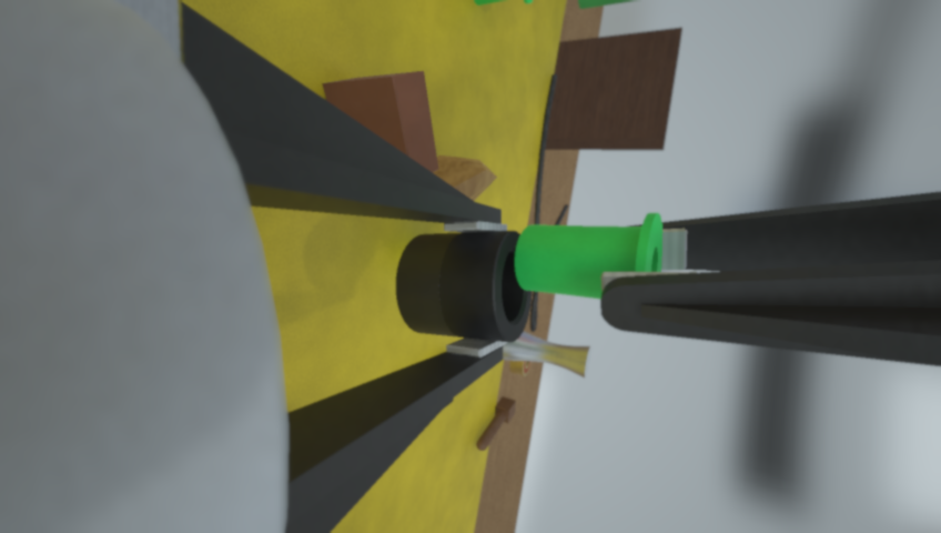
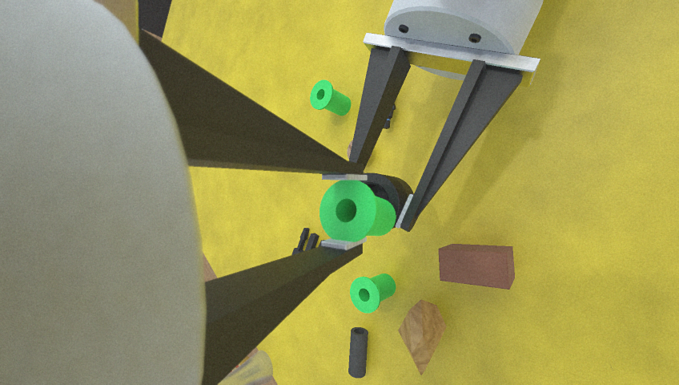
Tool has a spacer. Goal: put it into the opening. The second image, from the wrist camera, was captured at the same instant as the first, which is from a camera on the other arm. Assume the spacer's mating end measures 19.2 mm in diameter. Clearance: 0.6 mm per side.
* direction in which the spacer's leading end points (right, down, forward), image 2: [0.50, 0.16, 0.85]
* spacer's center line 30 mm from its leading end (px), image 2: (349, 211)
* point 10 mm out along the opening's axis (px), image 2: (361, 203)
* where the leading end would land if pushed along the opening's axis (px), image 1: (520, 257)
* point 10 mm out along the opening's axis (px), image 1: (550, 287)
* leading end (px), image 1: (530, 257)

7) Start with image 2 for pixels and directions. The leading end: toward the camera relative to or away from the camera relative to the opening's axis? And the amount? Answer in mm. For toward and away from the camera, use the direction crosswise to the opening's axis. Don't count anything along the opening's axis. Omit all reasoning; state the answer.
toward, 5 mm

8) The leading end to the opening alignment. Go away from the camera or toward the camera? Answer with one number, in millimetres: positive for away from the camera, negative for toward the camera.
5

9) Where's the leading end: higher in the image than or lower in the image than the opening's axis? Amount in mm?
lower, 8 mm
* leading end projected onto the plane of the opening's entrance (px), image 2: (379, 216)
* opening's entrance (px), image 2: (369, 203)

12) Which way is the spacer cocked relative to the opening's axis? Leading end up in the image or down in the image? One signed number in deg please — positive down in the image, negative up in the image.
8

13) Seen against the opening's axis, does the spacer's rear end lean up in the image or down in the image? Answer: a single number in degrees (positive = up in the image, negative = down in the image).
8
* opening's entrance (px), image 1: (515, 286)
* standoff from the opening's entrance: 3 mm
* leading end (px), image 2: (377, 217)
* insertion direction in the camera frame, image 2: [0.50, 0.01, 0.86]
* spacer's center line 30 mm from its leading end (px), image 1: (640, 265)

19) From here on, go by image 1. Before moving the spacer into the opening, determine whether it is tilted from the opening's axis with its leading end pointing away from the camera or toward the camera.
away

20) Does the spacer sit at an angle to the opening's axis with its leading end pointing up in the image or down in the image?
up

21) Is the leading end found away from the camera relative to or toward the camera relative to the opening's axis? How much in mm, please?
away, 3 mm
